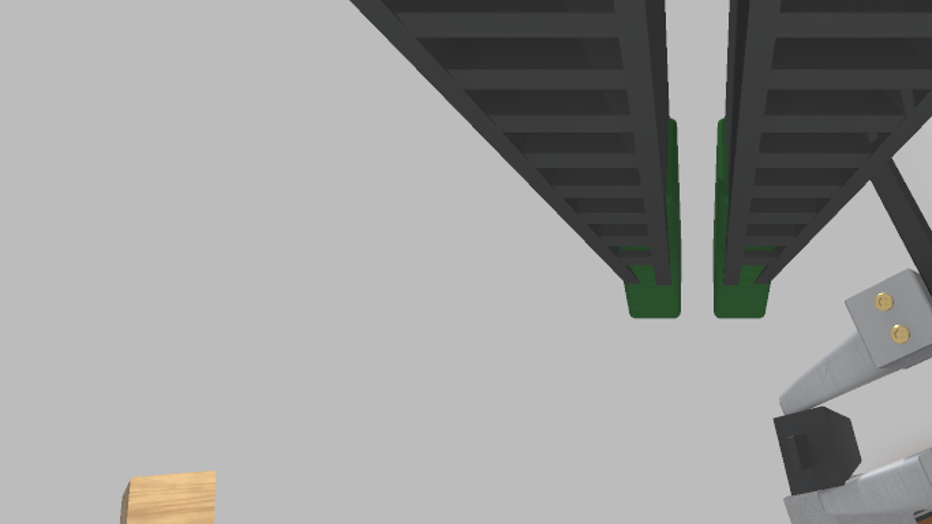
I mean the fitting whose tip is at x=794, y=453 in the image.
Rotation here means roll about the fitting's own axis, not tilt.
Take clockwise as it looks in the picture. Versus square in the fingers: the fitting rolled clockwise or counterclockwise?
Clockwise

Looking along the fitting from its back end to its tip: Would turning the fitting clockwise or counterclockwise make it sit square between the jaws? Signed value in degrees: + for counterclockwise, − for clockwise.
-9
